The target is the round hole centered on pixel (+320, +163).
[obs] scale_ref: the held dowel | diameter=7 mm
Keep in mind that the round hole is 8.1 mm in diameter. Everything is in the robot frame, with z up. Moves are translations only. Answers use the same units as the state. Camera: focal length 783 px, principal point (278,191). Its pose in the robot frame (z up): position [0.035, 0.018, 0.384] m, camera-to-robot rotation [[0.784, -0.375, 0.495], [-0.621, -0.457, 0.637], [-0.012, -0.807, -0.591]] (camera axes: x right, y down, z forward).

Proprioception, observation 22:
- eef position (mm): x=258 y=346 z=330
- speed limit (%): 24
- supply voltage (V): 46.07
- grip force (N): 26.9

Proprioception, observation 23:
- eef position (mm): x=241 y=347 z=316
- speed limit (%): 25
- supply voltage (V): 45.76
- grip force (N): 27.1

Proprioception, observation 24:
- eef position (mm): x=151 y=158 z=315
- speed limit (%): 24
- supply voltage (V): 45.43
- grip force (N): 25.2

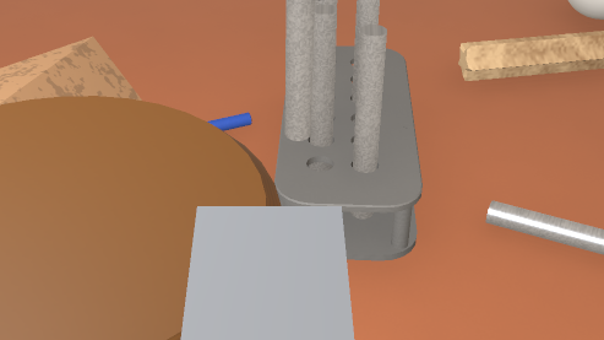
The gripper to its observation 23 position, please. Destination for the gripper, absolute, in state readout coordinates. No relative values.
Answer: x=241 y=347 z=316
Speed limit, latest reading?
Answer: 24%
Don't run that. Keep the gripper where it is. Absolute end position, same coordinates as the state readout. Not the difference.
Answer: x=151 y=158 z=315
